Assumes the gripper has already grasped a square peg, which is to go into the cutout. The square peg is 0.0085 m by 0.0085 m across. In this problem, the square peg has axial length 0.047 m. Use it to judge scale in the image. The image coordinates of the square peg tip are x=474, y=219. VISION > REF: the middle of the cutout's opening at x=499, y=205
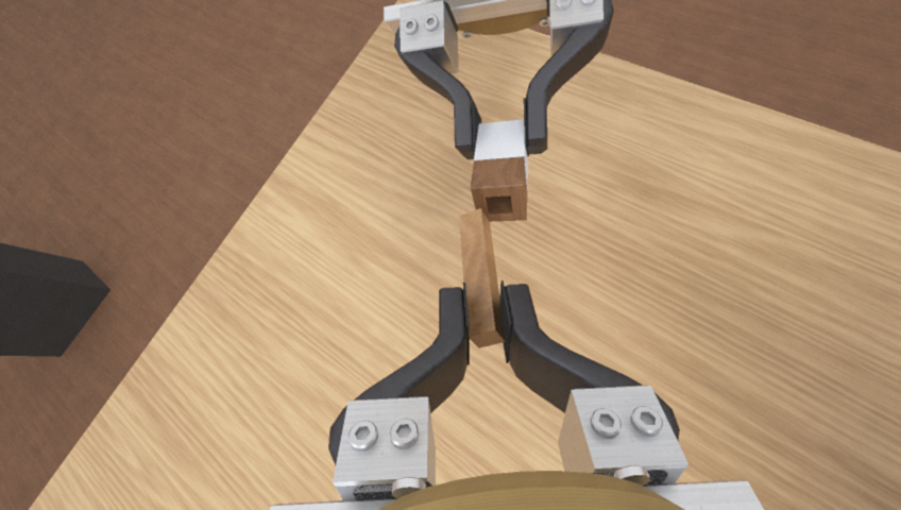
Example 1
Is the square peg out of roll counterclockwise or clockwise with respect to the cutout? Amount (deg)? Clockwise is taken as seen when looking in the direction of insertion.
14° counterclockwise
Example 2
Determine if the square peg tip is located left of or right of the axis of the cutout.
left
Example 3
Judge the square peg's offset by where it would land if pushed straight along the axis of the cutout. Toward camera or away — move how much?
6.3 mm toward the camera.
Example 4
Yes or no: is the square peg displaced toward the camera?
No
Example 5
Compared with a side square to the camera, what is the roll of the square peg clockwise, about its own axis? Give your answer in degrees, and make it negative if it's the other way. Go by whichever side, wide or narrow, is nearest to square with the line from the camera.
-19
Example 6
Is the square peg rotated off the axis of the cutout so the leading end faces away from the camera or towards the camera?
away
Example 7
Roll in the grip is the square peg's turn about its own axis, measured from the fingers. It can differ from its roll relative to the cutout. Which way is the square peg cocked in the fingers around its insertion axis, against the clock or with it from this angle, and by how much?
Against the clock, 24°
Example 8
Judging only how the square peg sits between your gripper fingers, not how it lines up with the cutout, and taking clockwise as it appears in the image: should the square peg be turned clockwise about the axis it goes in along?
Yes
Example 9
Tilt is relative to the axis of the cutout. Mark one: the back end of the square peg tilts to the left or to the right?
right
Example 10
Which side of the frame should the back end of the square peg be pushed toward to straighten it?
Left
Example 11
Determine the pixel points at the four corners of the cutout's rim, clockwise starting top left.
x=485, y=197, x=510, y=195, x=513, y=213, x=488, y=214
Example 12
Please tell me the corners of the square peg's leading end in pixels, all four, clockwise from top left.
x=459, y=216, x=481, y=208, x=489, y=222, x=468, y=230
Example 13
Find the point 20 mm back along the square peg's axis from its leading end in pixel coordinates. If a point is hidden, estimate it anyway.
x=479, y=263
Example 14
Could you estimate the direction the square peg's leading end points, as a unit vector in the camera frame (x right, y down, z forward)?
[-0.04, -0.78, 0.62]
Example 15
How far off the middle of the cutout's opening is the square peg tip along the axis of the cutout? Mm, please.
2.1 mm
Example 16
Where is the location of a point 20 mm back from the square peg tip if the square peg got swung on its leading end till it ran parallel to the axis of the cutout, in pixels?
x=469, y=264
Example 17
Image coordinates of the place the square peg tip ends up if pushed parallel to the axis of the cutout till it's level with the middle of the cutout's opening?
x=475, y=215
